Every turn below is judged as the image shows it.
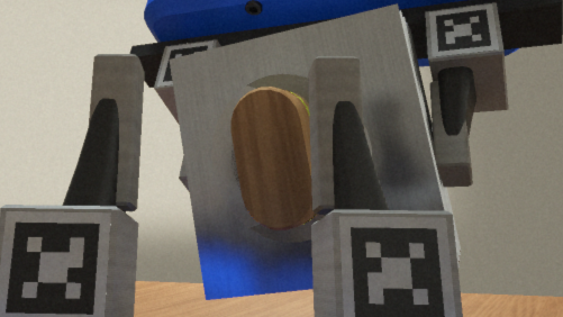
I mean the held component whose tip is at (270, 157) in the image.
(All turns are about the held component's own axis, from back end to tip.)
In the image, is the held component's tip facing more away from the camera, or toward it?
toward

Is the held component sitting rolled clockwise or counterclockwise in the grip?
counterclockwise

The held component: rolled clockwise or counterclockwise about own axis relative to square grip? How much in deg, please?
counterclockwise, 6°
